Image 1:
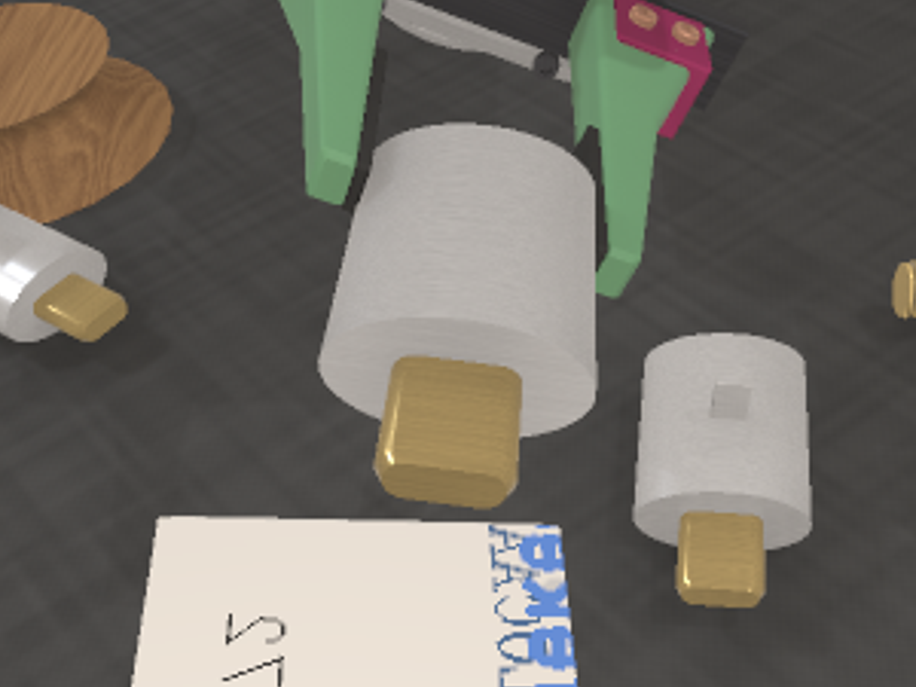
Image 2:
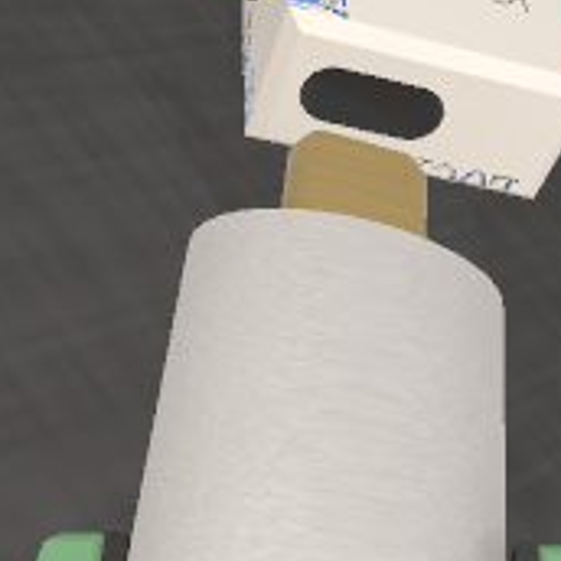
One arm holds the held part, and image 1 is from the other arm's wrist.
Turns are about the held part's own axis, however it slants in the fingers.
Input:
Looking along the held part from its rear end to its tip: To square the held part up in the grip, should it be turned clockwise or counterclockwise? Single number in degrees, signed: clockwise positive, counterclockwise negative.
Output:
-15
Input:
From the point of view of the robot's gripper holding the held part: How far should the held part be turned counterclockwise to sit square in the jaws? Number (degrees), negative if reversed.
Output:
+15
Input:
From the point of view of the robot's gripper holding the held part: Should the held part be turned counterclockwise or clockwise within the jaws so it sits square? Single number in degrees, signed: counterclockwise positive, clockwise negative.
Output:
+15
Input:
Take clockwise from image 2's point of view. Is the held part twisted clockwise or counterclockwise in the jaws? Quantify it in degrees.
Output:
15° clockwise
